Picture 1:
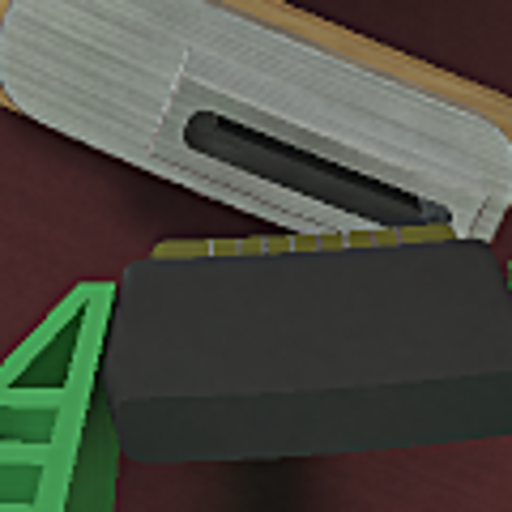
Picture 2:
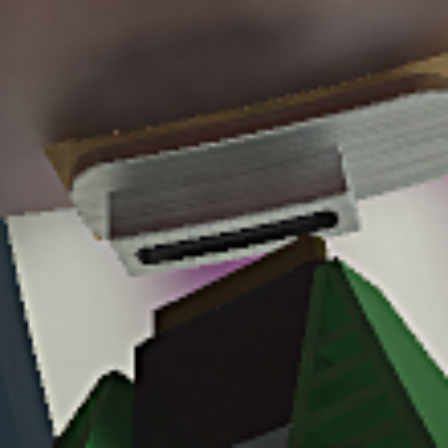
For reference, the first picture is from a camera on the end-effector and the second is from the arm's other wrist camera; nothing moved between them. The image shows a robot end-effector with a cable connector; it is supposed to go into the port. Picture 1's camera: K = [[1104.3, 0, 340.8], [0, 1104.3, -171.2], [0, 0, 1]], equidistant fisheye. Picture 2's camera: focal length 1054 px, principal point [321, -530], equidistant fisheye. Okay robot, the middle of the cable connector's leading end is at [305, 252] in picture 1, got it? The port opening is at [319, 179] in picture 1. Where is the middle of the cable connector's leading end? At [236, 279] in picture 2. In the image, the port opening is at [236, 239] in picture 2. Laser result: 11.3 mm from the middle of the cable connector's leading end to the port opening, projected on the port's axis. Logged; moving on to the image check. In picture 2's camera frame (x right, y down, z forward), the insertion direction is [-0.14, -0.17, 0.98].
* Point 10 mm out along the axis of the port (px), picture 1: [322, 214]
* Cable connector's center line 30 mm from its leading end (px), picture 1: [327, 416]
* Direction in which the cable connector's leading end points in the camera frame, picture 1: [-0.09, -0.09, 0.99]
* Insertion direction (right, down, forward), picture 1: [-0.05, -0.07, 1.00]
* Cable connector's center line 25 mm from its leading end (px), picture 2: [245, 419]
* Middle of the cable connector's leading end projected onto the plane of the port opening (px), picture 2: [229, 224]
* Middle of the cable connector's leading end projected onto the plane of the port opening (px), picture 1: [303, 209]
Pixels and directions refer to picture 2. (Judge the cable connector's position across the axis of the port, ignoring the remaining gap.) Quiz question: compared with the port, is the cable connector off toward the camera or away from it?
Toward it
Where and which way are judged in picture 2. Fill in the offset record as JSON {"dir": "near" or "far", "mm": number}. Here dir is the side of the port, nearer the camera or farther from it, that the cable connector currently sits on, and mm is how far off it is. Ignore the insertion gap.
{"dir": "near", "mm": 4.1}
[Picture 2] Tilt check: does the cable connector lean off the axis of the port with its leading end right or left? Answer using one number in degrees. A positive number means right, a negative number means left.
+2
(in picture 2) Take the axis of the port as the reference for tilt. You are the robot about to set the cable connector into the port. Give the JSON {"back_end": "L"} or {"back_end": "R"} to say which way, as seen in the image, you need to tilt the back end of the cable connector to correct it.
{"back_end": "R"}
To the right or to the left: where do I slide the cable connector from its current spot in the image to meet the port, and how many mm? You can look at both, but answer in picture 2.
To the right, 0.8 mm
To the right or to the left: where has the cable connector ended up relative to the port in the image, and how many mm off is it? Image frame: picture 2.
To the left, 0.8 mm
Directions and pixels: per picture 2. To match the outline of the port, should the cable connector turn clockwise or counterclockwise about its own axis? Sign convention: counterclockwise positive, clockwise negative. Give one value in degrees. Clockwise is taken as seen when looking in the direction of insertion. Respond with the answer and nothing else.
-27
